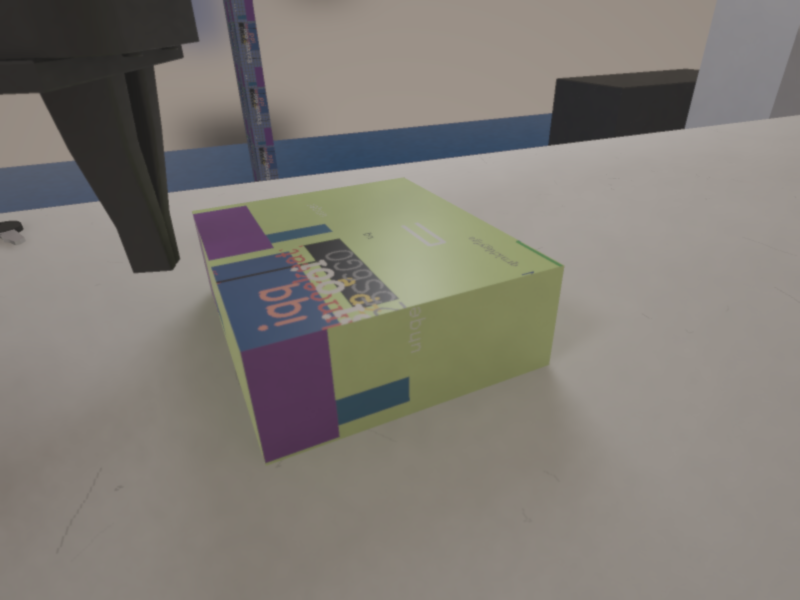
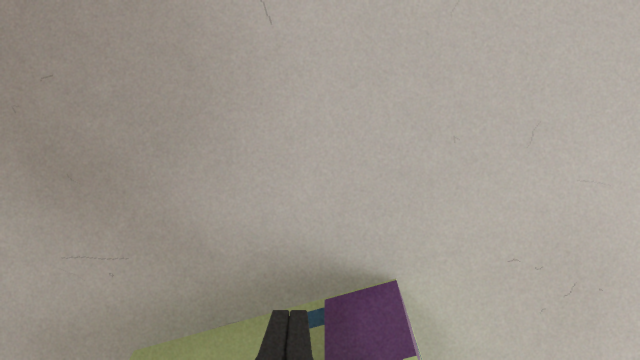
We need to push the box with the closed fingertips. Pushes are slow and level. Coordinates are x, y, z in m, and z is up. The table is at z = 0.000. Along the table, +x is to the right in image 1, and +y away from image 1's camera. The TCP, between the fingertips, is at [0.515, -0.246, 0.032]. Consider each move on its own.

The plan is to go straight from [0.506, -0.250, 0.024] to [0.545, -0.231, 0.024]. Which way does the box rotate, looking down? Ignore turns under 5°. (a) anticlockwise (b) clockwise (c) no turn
b

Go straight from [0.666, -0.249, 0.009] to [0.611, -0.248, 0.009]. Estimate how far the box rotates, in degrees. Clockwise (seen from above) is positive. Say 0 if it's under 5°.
18

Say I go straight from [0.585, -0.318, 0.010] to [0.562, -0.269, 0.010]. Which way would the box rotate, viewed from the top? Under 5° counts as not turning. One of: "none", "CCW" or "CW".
CW
